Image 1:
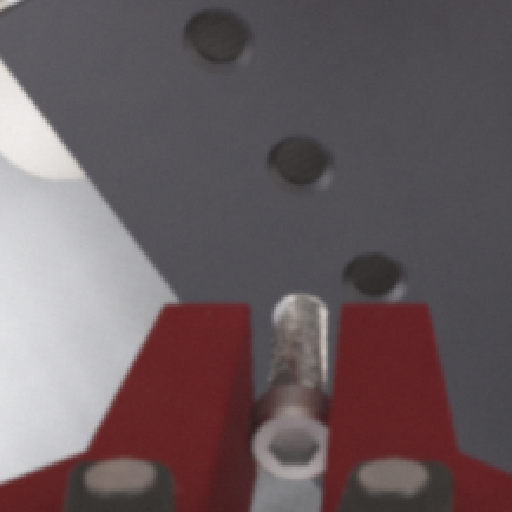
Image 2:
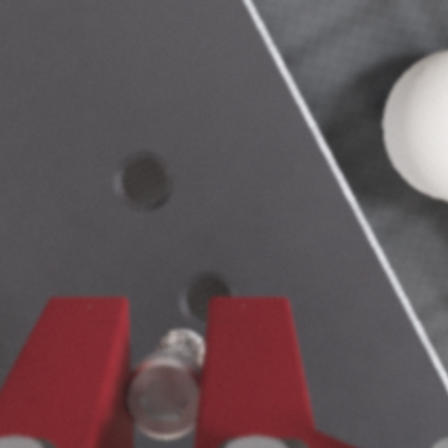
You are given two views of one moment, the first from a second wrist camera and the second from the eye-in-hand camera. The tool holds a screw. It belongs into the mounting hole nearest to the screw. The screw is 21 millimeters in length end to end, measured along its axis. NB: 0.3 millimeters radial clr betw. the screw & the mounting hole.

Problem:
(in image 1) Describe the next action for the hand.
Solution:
Tilt the screw's tail end 2.6 deg farther from the camera, pivoting on its leading end. Shift the screw 1.4 mm left and 1.3 mm farther from the camera. Then slide it straight in.
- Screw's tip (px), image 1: (301, 314)
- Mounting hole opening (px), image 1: (300, 166)
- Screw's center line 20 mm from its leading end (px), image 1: (293, 443)
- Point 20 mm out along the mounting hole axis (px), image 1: (290, 271)
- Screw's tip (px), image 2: (182, 351)
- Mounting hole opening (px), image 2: (208, 300)
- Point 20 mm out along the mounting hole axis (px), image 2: (201, 327)
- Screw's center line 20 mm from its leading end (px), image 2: (164, 398)
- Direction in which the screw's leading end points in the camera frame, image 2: [0.02, -0.24, 0.97]
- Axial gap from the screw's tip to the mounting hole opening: 28.9 mm
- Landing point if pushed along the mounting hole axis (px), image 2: (196, 309)
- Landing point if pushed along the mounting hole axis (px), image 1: (315, 157)
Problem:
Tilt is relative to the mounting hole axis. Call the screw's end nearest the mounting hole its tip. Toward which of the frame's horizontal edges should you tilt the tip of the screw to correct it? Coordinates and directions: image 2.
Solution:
Toward the bottom edge
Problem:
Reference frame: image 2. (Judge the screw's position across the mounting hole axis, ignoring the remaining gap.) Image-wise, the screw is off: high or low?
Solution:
Low
